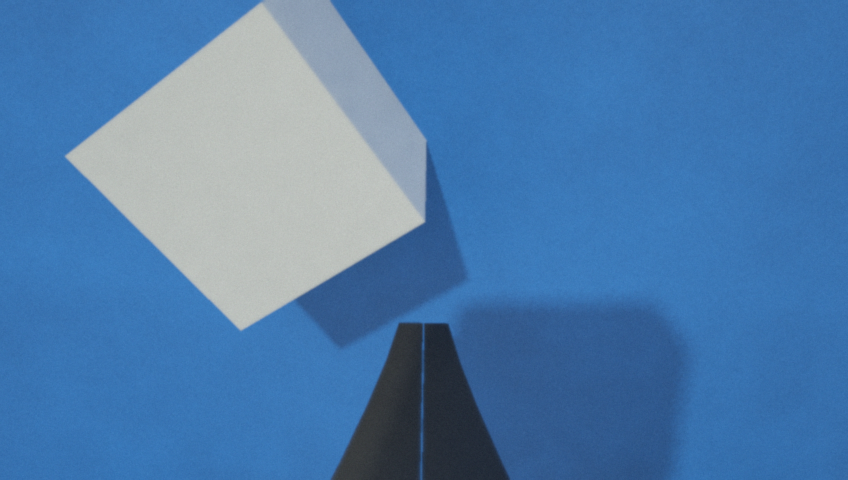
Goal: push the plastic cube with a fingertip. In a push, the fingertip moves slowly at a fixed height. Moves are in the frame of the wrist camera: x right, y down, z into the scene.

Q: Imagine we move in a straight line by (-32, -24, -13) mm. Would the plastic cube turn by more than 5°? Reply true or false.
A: true

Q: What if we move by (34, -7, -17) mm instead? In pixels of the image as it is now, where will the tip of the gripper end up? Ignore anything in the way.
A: (649, 310)
